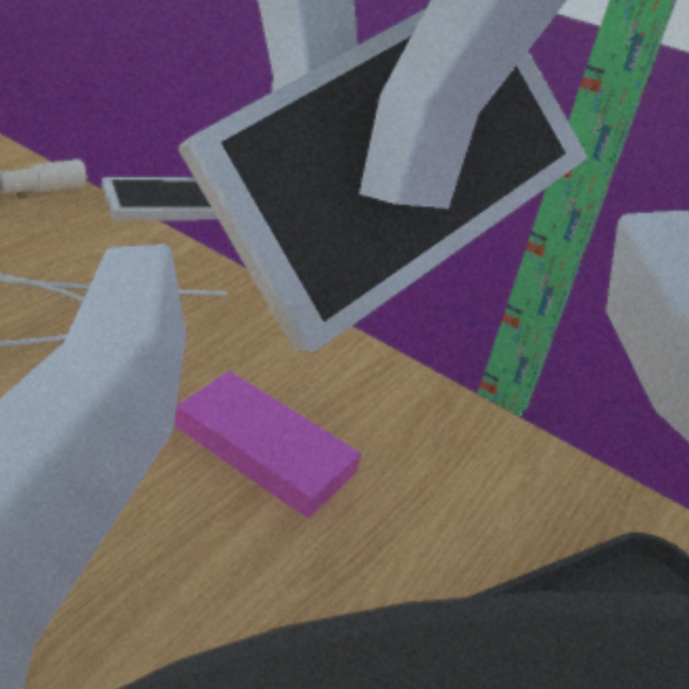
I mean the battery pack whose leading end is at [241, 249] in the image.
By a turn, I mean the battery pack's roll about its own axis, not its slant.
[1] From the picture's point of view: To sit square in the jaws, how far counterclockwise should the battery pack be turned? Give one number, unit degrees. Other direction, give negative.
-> -29

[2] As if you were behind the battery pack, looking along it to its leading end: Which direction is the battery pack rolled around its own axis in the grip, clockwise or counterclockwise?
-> clockwise

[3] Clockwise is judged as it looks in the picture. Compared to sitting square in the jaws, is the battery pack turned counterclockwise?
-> yes
